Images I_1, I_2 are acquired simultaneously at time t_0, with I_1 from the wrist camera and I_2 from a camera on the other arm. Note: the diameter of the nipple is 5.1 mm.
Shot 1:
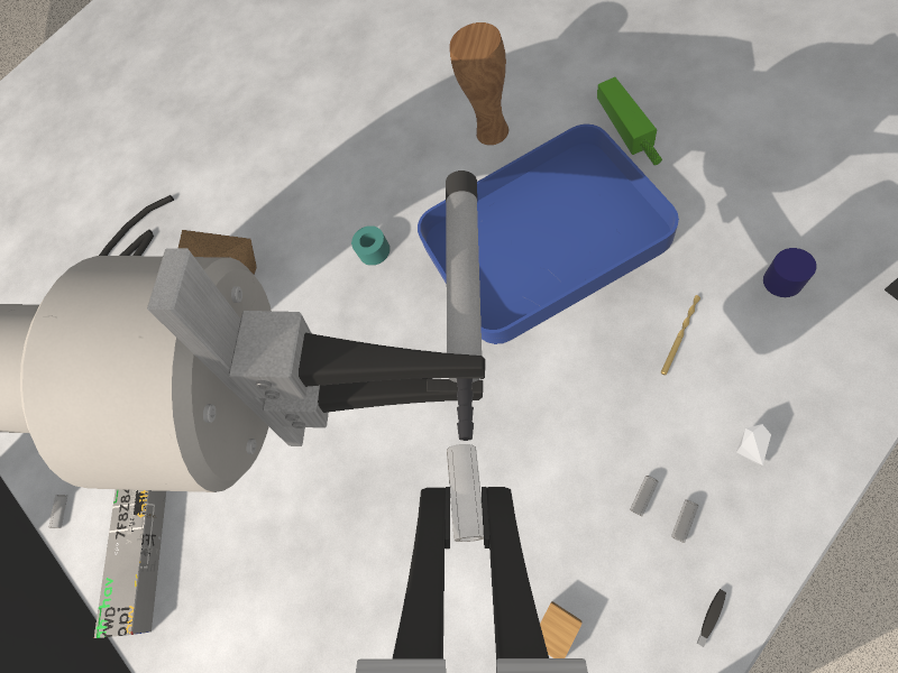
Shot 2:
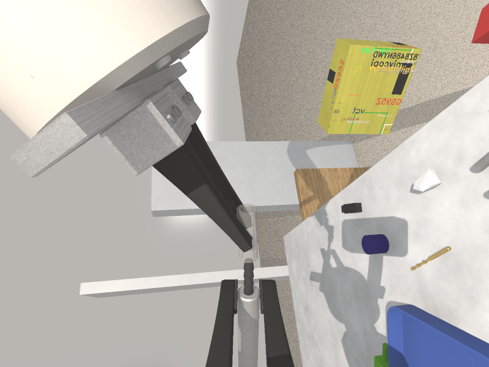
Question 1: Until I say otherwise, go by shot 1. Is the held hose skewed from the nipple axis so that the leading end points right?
No
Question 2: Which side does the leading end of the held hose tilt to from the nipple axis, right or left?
Left
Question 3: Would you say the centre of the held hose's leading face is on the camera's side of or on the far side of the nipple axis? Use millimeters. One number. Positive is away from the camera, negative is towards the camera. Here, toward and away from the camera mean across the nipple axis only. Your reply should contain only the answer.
0
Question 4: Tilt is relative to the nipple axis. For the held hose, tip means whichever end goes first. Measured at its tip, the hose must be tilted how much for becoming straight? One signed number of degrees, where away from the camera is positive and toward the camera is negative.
-2°
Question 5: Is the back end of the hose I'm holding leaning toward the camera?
Yes.
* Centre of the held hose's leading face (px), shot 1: [461, 448]
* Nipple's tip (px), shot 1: [465, 438]
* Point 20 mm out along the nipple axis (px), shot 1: [466, 509]
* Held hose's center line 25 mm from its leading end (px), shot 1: [469, 537]
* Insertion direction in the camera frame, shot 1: [0.00, -0.90, 0.44]
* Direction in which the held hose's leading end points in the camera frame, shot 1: [-0.08, -0.88, 0.47]
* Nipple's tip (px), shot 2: [248, 260]
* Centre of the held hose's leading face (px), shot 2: [248, 257]
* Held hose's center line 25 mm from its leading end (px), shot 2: [246, 208]
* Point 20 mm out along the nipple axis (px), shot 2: [249, 224]
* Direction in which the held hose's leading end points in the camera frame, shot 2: [0.04, 0.93, 0.37]
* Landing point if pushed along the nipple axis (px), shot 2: [248, 262]
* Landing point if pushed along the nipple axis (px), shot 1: [461, 438]
